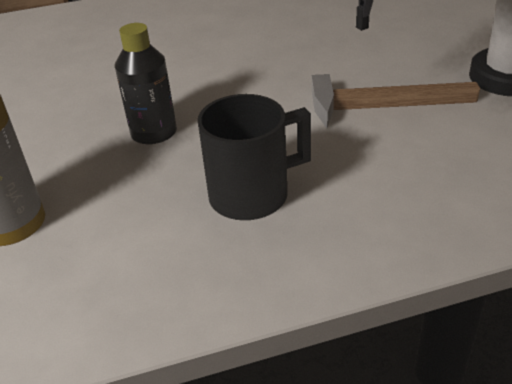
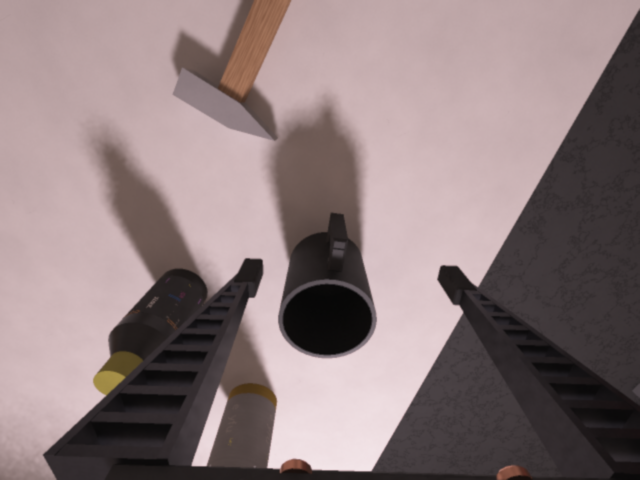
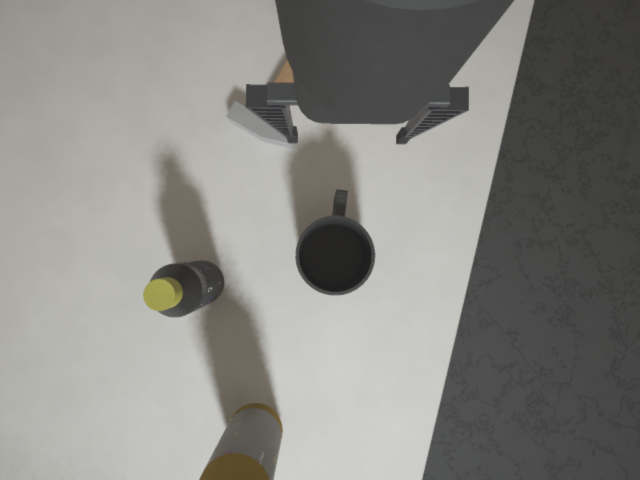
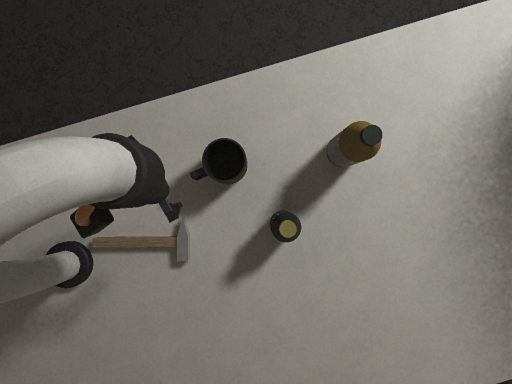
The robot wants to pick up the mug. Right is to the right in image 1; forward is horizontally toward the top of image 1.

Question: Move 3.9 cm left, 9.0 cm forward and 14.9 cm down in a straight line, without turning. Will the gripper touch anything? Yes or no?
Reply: No
